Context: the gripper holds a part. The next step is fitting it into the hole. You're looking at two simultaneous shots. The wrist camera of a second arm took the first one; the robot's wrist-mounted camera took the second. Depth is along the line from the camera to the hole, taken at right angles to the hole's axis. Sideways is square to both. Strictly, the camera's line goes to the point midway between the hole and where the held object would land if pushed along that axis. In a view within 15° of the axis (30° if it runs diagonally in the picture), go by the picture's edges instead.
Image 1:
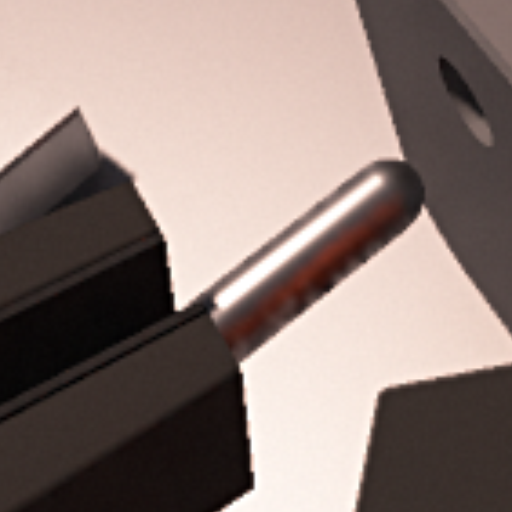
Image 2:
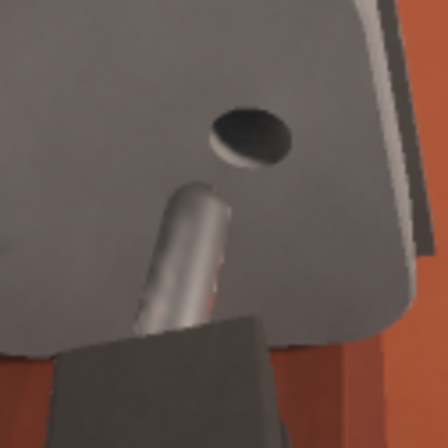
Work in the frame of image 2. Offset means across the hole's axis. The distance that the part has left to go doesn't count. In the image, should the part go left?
No

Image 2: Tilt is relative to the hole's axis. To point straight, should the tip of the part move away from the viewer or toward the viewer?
away

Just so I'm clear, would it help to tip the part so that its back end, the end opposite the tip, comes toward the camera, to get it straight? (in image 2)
Yes

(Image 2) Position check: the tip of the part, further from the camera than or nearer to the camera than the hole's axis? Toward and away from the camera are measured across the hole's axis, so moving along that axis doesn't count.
further

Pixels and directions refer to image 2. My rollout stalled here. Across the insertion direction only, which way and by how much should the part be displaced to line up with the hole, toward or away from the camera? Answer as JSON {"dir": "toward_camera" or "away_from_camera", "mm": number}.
{"dir": "toward_camera", "mm": 1.7}
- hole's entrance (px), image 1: (465, 102)
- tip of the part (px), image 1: (416, 173)
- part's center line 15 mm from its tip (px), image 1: (277, 283)
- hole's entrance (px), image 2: (250, 138)
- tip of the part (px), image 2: (202, 189)
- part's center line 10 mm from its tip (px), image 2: (183, 276)
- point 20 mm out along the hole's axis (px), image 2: (235, 302)
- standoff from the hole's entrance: 6.3 mm
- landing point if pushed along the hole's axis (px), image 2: (209, 143)
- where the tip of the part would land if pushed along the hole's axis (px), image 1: (474, 135)
